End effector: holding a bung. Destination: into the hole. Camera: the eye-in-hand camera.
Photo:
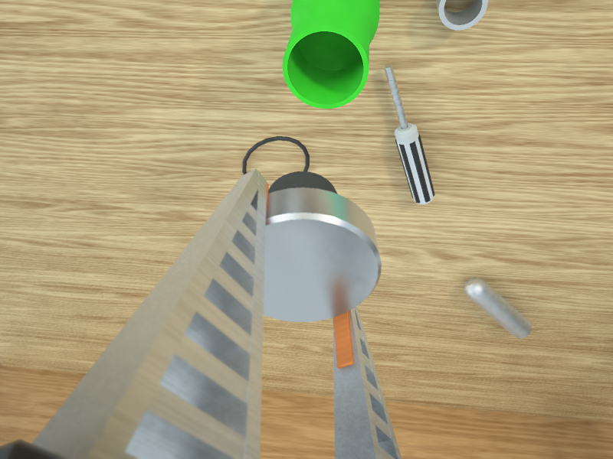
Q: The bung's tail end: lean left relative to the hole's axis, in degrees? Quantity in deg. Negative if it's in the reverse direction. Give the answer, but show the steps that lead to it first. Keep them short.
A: Leading end at (302, 200)
30 mm back along its center line: (302, 272)
If it were straight, that would be at (288, 277)
The difference has a component of 13.0 px right
At about 3.88 px/mm, that's 13.0 / 3.88 = 3.4 mm
Its tail end leans asin(3.4 / 30) = 7° that way, so its leading end points left
Answer: -7
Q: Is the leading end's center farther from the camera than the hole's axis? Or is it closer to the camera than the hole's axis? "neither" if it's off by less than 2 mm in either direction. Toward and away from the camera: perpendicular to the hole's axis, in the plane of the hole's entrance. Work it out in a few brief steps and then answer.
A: Leading end at (302, 200), hole at (325, 70)
Gap along the axis ≈ 64.0 mm
Pushed straight in, it lands at (320, 96)
Its miss has a component of 26.3 px farther from the camera
Scale that way ≈ 2.34 px/mm
Offset = 26.3 / 2.34 = 11.2 mm
Answer: farther
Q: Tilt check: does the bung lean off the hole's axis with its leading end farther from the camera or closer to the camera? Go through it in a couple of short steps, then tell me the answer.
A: Leading end at (302, 200)
30 mm back along its center line: (302, 272)
If it were straight, that would be at (288, 277)
The difference has a component of 6.2 px closer to the camera
At about 2.39 px/mm, that's 6.2 / 2.39 = 2.6 mm
Its tail end leans asin(2.6 / 30) = 5° that way, so its leading end points farther from the camera
Answer: farther
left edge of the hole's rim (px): (287, 63)
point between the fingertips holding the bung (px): (303, 238)
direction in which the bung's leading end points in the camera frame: [-0.02, -0.67, 0.75]
